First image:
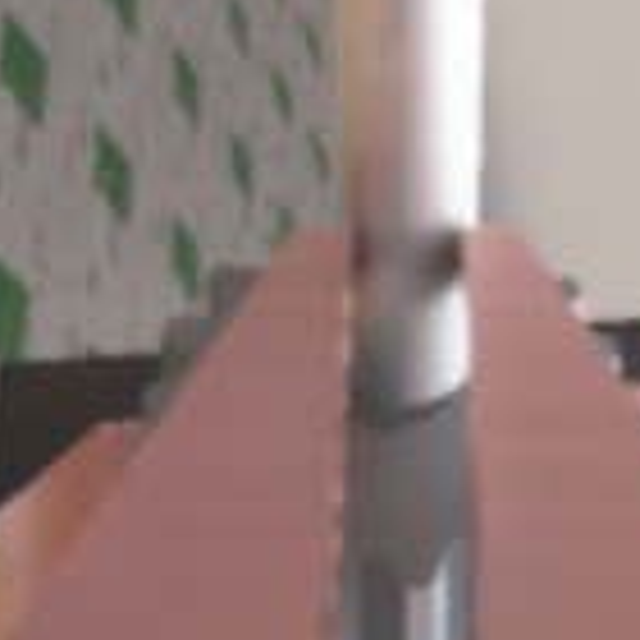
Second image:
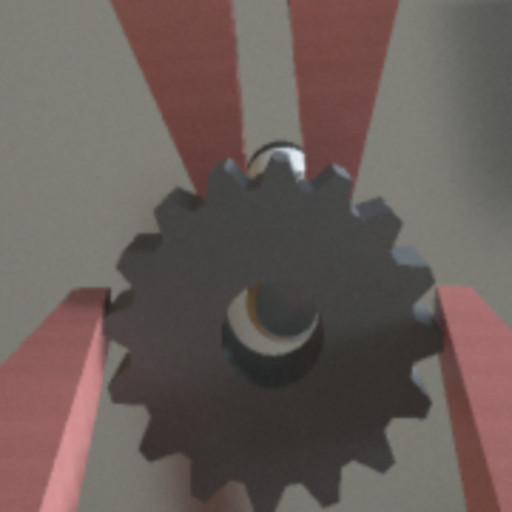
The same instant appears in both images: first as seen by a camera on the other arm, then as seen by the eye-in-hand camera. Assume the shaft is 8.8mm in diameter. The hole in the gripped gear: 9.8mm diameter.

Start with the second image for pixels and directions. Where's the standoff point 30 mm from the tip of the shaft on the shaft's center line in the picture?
(291, 426)

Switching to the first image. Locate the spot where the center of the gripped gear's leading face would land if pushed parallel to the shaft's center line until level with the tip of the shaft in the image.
(385, 361)

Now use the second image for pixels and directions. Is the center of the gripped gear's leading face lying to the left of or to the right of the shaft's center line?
left

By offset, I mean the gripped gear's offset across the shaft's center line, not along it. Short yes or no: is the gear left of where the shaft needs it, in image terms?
Yes

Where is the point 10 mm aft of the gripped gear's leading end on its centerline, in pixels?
(272, 334)

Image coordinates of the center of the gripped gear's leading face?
(273, 307)

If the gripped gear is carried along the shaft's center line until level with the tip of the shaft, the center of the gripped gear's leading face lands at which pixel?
(273, 304)

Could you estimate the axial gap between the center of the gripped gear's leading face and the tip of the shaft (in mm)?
0.9 mm

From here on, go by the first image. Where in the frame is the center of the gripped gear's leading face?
(385, 371)

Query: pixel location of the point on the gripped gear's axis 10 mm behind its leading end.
(386, 480)

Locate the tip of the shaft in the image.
(406, 360)

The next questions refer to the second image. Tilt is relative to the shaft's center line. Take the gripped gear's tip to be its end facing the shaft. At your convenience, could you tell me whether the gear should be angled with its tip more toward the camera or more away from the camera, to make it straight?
Toward

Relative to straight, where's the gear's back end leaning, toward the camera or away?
It's leaning toward the camera.

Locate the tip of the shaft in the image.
(286, 304)
